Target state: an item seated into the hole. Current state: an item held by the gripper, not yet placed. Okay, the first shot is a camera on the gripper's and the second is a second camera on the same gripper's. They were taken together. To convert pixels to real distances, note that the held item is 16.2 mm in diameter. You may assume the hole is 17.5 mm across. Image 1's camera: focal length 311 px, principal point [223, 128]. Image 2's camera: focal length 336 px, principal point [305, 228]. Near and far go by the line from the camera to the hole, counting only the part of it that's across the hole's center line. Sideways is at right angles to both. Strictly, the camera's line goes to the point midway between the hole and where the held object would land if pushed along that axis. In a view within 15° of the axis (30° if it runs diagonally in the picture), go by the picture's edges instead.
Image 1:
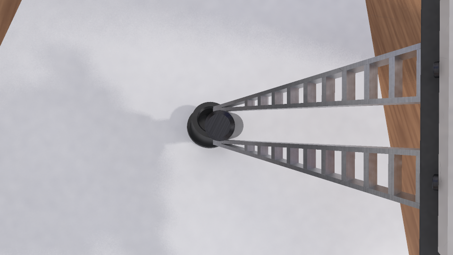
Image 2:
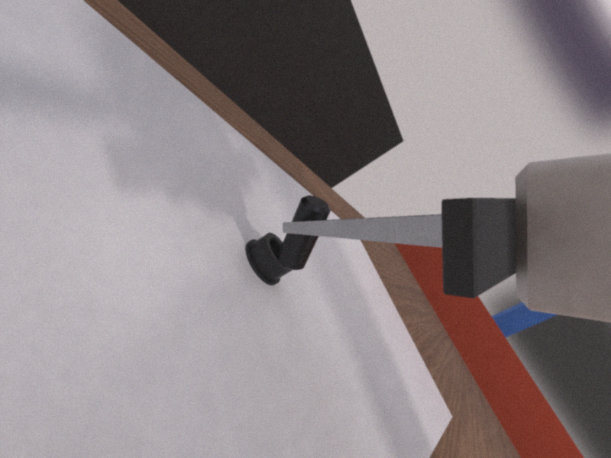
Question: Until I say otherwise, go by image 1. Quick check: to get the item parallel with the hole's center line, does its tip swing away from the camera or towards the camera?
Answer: Towards

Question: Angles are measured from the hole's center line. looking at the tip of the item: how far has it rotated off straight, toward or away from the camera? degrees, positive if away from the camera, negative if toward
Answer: +32°

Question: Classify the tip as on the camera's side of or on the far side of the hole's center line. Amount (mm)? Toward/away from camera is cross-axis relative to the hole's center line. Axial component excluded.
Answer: 0.9 mm to the camera's side
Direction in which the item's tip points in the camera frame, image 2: [-0.37, 0.82, 0.43]
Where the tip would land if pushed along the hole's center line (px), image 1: [229, 128]
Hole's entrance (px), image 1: [211, 119]

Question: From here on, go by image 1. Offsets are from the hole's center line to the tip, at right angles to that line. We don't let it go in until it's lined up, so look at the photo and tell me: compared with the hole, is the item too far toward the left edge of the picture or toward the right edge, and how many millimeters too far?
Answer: Toward the right edge, 13.1 mm

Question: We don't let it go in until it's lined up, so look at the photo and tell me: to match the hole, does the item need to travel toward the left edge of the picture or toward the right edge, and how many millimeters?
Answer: Toward the left edge, 13.1 mm
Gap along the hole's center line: 5.3 mm
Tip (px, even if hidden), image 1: [231, 125]
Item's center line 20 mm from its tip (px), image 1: [225, 125]
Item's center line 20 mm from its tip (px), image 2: [303, 233]
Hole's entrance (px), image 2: [280, 251]

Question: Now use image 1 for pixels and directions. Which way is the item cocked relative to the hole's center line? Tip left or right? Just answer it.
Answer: Right
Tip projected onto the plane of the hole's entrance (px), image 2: [282, 267]
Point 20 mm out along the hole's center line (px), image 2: [308, 234]
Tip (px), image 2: [290, 263]
